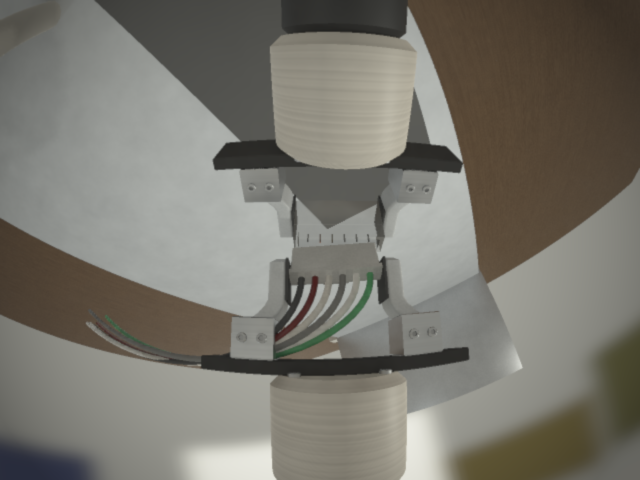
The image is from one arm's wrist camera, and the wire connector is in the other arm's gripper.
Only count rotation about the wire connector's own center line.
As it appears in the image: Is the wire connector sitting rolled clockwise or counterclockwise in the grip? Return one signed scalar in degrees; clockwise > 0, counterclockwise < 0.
-4.5

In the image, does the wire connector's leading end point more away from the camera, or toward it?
Away

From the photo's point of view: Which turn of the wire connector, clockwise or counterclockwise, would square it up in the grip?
Clockwise
